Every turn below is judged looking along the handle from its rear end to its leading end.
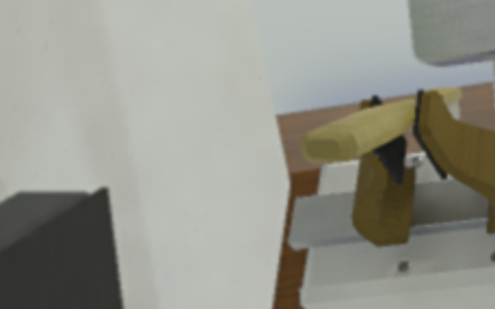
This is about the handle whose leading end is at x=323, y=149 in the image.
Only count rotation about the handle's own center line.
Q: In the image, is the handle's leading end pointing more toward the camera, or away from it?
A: Toward
